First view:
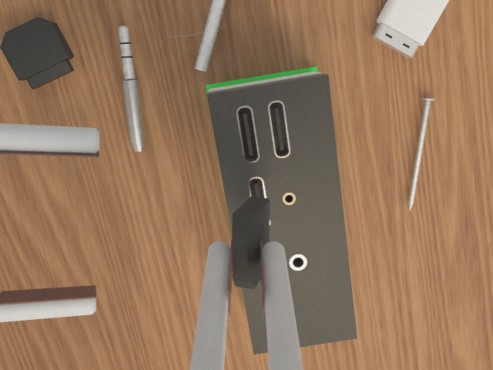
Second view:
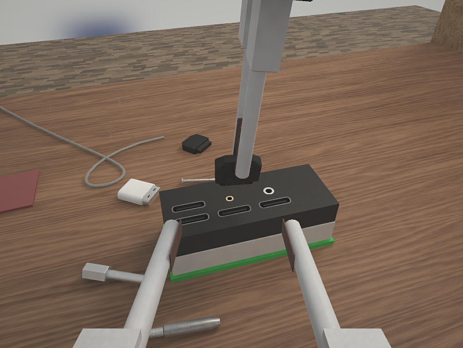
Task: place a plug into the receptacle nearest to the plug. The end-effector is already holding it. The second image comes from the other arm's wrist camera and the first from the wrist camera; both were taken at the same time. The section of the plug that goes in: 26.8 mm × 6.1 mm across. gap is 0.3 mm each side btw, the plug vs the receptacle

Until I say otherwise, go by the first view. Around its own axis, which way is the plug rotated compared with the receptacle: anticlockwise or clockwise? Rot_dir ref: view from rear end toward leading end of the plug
Clockwise
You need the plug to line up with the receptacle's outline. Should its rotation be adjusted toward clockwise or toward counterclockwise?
It should be adjusted toward counterclockwise.
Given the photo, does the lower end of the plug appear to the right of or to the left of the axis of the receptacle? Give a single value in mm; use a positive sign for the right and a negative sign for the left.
0.0
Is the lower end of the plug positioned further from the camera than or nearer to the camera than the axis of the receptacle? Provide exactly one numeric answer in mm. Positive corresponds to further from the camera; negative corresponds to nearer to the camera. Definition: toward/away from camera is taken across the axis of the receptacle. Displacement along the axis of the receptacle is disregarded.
1.5
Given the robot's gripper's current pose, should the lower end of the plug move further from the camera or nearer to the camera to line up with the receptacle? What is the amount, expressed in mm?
Nearer, 1.5 mm
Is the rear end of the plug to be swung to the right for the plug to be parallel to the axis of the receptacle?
Yes
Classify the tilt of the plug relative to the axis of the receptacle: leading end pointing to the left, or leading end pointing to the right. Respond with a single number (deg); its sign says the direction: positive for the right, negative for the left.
20
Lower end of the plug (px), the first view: (263, 227)
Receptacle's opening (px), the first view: (259, 203)
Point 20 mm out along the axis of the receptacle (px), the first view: (261, 216)
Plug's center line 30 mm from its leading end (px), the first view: (241, 254)
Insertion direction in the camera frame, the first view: [-0.03, -0.26, 0.97]
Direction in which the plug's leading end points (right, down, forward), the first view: [0.32, -0.27, 0.91]
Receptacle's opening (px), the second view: (234, 210)
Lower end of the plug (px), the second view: (236, 181)
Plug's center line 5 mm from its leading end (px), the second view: (236, 178)
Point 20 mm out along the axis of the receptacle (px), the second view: (234, 193)
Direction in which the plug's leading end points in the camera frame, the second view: [-0.05, 0.51, 0.86]
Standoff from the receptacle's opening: 31.4 mm
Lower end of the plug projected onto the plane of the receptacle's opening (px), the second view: (236, 210)
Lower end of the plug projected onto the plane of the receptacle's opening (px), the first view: (259, 206)
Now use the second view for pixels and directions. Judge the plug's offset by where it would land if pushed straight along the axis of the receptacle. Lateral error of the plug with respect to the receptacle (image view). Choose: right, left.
Right
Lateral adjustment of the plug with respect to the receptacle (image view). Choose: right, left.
Left
